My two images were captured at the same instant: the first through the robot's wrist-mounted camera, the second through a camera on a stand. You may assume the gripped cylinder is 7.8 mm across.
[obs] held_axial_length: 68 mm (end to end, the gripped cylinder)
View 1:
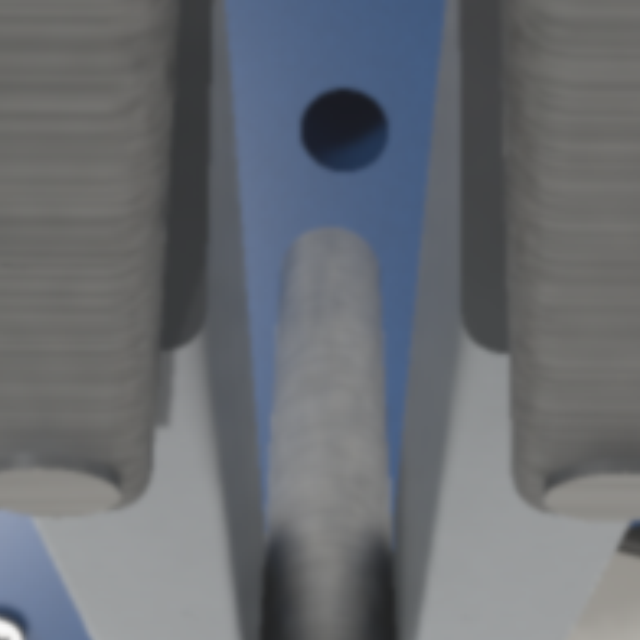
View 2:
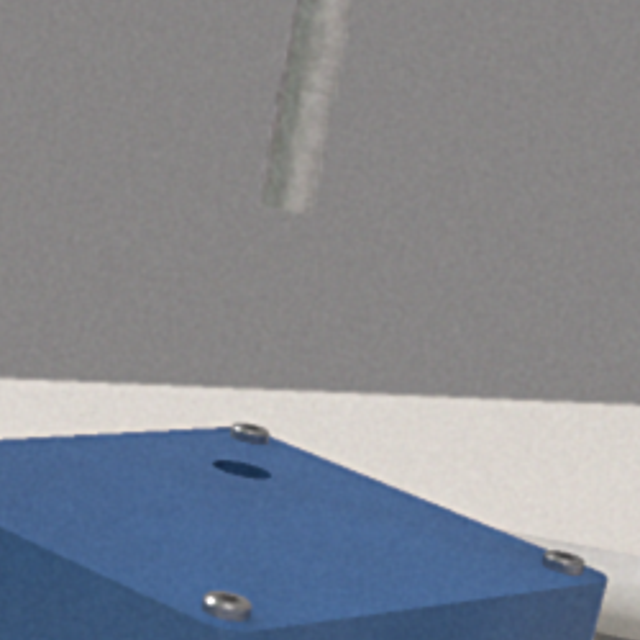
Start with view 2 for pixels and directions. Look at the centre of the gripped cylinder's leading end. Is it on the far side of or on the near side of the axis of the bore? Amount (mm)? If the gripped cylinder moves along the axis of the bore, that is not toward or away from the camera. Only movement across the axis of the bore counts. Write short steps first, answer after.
View 2: leading end at (284,209), bore at (242,469)
View 1: leading end at (330,275), bore at (344,130)
Let g be the gap along the axis, d the offset away from view 2's camera, and s the offset to the right in view 2
s ≈ -1.9 mm
In view 2 it looks 34.6 mm out along the axis: 0.97 g + 0.23 d = 34.6
In view 1 it looks 10.8 mm out along the axis: 0.41 g - 0.8 d + 0.45 s = 10.8
Solving: g = 34.9 mm, d = 3.3 mm
Answer: 3.3 mm to the far side
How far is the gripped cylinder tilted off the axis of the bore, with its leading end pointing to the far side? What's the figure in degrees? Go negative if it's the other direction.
-6
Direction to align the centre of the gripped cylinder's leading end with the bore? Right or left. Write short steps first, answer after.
Leading end at (284,209), bore at (242,469)
Gap along the axis ≈ 34.9 mm
Pushed straight in, it lands at (229,461)
Its miss has a component of 14.3 px left
Scale that way ≈ 7.48 px/mm
Offset = 14.3 / 7.48 = 1.9 mm
Answer: right
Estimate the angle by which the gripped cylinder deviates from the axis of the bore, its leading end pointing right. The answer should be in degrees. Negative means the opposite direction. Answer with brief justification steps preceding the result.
Leading end at (284,209)
20 mm back along its center line: (313,59)
If it were straight, that would be at (316,60)
The difference has a component of 3.6 px left
At about 7.62 px/mm, that's 3.6 / 7.62 = 0.5 mm
Its back end leans asin(0.5 / 20) = 1° that way, so its leading end points right
Answer: +1
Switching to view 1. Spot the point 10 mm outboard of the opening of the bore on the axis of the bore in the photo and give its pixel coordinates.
(340,179)
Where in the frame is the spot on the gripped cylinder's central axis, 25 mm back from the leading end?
(329,413)
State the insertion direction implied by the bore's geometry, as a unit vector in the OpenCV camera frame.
[0.04, -0.64, 0.76]
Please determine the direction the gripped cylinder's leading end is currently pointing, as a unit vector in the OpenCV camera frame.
[0.00, -0.56, 0.83]
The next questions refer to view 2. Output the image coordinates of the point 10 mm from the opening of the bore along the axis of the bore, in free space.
(258,397)
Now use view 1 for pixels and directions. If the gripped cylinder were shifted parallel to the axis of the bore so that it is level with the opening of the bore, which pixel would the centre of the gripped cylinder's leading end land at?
(346,91)
